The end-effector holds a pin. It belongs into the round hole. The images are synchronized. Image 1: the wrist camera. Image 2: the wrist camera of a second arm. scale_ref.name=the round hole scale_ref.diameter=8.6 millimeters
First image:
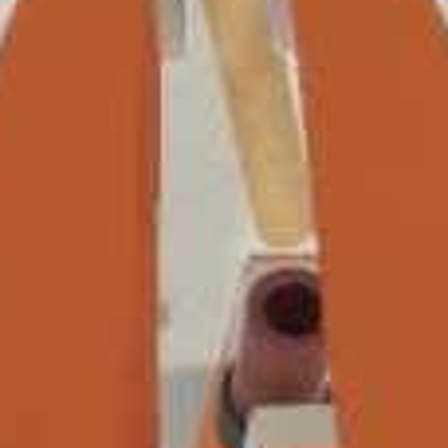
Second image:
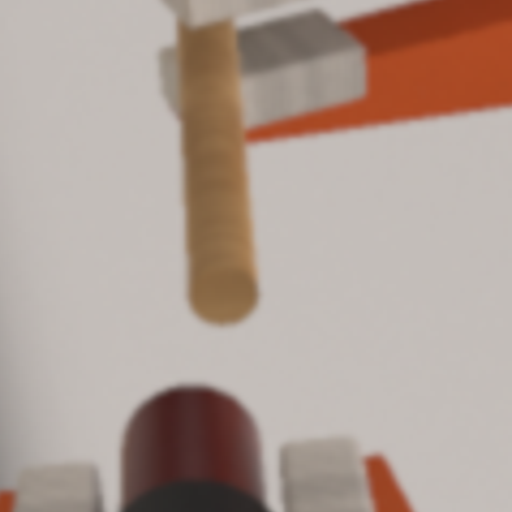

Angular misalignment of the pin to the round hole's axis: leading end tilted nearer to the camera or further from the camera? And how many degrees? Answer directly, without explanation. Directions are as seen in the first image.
Further, 4 degrees

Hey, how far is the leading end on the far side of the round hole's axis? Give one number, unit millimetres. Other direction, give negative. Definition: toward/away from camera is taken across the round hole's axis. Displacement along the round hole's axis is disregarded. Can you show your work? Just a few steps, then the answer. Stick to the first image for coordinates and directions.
The first image: leading end at (285, 223), round hole at (295, 307)
The second image: leading end at (223, 296), round hole at (191, 447)
Let g be the gap along the axis, d the offset away from the first image's camera, and s the offset to the right in the first image
s ≈ -3.6 mm
In the first image it looks 9.7 mm out along the axis: 0.53 g + 0.85 d + 0.01 s = 9.7
In the second image it looks 16.0 mm out along the axis: 0.42 g - 0.3 d - 0.86 s = 16.0
Solving: g = 26.9 mm, d = -5.3 mm
So: -5.3

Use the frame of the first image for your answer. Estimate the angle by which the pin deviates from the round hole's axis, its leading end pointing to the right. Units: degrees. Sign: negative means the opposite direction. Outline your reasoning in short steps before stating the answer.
Leading end at (285, 223)
30 mm back along its center line: (254, 78)
If it were straight, that would be at (315, 72)
The difference has a component of 57.8 px to the left
At about 8.97 px/mm, that's 57.8 / 8.97 = 6.4 mm
Its rear end leans asin(6.4 / 30) = 12° that way, so its leading end points to the right
So: 12

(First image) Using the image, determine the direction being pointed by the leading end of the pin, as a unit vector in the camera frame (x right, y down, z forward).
[0.13, 0.63, 0.77]

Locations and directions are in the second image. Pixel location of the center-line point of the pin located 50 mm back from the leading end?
(208, 70)

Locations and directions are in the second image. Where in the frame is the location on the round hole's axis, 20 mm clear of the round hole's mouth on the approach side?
(188, 367)

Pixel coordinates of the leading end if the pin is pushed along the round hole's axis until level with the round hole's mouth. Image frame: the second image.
(231, 397)

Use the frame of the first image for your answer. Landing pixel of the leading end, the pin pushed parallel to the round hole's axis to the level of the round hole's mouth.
(262, 335)

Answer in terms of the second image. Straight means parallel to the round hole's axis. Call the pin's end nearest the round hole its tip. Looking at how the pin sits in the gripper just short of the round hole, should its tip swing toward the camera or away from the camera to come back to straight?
Its tip should swing 13° toward the camera.

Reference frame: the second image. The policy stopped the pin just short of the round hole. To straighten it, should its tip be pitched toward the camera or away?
Its tip should be pitched toward the camera.

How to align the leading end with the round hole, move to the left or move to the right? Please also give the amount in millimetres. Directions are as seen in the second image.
Left, 4.1 mm
